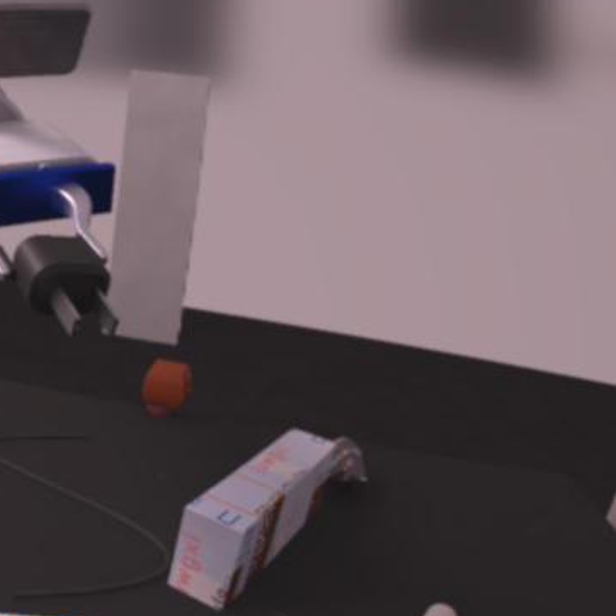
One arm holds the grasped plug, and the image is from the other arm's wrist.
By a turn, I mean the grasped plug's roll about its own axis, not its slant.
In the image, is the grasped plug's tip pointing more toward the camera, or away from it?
Toward
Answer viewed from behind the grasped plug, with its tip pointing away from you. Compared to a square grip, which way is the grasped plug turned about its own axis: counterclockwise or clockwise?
Counterclockwise
